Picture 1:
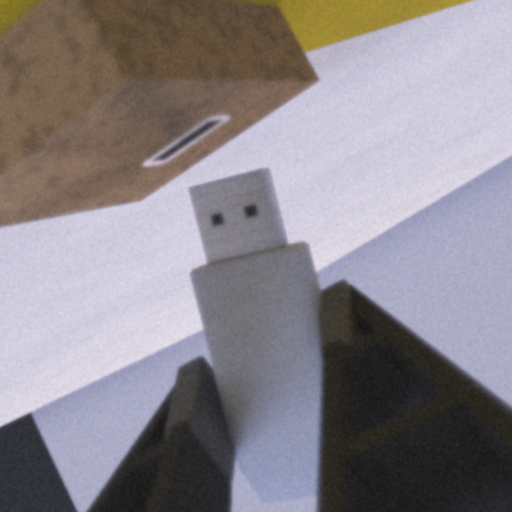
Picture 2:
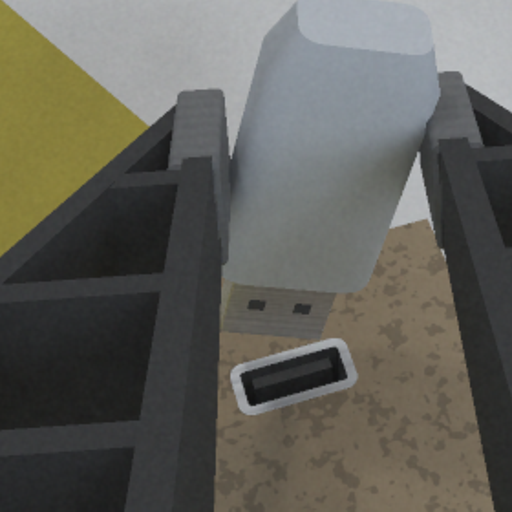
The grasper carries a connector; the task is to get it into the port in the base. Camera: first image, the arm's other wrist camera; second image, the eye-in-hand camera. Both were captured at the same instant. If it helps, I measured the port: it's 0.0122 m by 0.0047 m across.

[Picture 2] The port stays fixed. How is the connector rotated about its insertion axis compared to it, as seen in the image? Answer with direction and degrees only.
clockwise 13.4 degrees
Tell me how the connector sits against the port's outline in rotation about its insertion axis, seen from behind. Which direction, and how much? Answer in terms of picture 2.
Clockwise, 13.4 degrees
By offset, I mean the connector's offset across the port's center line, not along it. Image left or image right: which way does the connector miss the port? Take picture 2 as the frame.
Image left
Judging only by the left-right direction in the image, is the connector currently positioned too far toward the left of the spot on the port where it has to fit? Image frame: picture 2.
Yes
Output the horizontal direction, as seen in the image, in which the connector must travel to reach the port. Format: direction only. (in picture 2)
right
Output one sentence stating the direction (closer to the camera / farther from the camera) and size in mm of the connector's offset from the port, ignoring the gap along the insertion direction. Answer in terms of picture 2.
The connector is 3.2 mm farther from the camera.
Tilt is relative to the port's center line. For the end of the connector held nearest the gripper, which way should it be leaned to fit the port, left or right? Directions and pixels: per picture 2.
left
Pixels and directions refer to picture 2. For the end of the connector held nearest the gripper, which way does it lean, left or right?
right
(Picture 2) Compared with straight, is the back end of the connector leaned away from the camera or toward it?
Away from the camera
